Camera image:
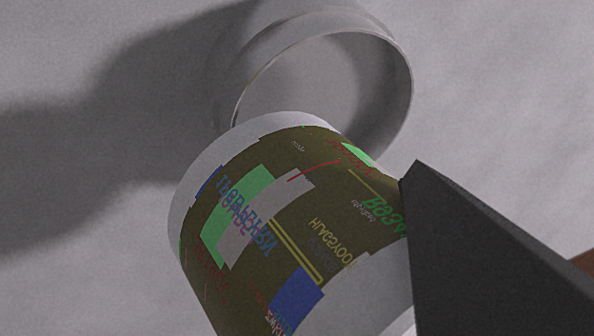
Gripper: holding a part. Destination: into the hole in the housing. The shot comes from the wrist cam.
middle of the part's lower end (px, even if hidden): [263, 196]
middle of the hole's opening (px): [328, 119]
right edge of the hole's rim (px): [409, 70]
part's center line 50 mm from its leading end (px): [351, 301]
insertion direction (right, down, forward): [-0.44, -0.55, 0.71]
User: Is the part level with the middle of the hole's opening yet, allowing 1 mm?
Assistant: no
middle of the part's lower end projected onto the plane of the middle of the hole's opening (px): [248, 164]
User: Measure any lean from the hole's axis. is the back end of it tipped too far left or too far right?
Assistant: right
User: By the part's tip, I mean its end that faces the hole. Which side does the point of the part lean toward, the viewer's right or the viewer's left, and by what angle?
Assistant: The viewer's left, 10°
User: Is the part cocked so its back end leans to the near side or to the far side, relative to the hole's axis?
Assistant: near side
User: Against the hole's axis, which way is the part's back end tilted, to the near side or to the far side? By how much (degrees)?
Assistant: near side, 3°
